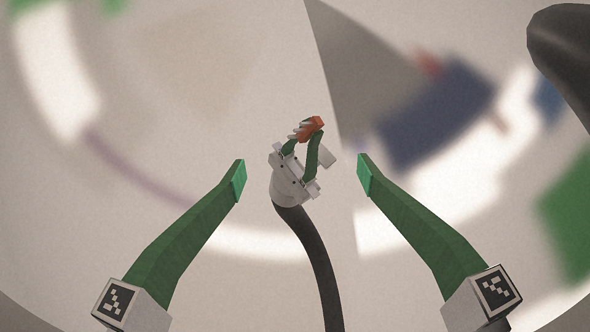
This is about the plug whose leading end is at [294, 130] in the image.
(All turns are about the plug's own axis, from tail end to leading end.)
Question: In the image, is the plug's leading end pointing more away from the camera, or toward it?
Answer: Toward
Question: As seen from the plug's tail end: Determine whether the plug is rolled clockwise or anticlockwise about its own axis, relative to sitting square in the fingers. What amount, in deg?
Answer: Anticlockwise, 7°
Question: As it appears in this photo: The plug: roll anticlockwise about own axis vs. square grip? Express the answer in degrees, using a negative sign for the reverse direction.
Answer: -7
